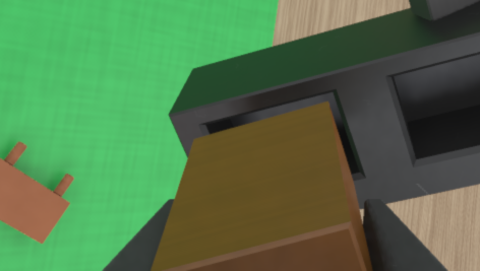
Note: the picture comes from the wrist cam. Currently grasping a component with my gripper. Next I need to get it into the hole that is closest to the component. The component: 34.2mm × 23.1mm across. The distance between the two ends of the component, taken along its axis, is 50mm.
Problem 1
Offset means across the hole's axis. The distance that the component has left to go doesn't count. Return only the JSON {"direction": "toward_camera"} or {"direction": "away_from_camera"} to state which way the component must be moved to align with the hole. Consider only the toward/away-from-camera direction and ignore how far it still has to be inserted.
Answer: {"direction": "away_from_camera"}
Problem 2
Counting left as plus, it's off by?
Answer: 1.7 mm
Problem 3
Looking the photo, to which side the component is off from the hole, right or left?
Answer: Left
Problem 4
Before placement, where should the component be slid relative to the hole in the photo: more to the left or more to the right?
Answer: It should be slid more to the right.
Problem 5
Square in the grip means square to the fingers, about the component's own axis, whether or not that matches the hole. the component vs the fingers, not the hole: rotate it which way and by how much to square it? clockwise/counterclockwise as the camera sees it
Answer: clockwise, 17°
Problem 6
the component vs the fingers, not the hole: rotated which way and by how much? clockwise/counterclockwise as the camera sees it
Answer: counterclockwise, 17°
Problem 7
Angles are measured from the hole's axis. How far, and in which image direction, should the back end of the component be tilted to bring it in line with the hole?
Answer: 4° to the left
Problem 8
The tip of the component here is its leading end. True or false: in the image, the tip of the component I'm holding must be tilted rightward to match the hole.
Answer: True
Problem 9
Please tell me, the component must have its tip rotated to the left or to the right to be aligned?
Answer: To the right.
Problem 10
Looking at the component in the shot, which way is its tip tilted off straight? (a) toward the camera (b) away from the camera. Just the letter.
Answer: b
